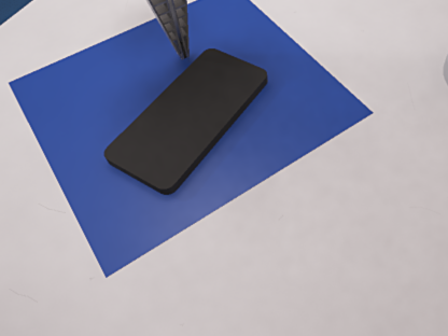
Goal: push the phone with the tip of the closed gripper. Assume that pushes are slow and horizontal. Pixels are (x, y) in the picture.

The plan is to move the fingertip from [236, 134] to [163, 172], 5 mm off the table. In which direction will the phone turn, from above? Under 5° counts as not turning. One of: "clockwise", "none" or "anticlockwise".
clockwise
